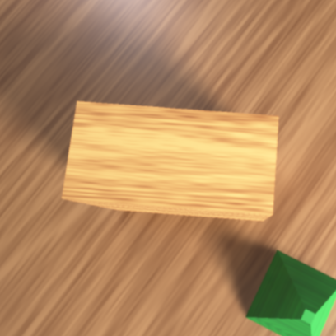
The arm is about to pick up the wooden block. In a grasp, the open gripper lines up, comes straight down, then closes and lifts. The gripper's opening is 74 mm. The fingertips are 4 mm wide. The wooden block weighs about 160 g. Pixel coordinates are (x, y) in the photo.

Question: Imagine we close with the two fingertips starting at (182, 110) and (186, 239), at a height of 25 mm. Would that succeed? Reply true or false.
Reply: true
